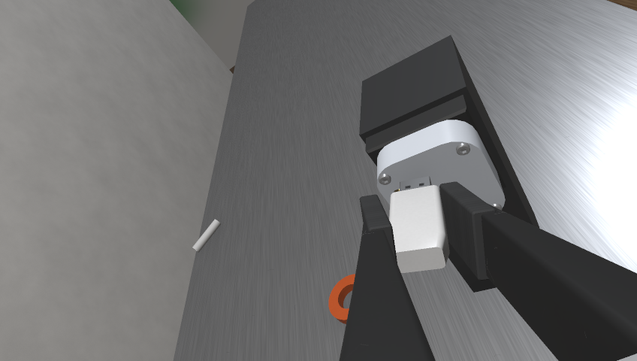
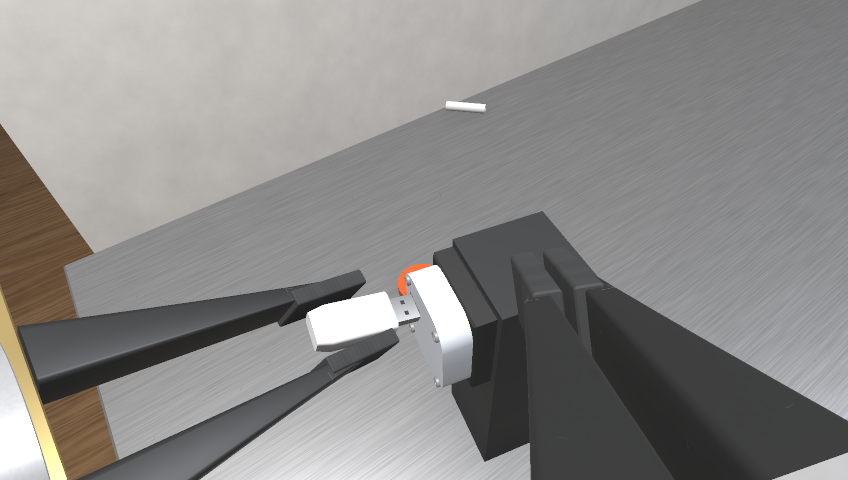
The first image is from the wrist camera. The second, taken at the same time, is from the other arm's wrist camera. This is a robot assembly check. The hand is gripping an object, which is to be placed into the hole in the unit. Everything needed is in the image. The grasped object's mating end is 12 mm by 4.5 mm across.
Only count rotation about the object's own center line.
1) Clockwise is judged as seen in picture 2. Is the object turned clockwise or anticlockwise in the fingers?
Anticlockwise

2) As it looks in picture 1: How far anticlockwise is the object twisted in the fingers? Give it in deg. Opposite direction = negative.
9

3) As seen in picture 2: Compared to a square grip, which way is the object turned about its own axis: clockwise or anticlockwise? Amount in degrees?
9 deg anticlockwise
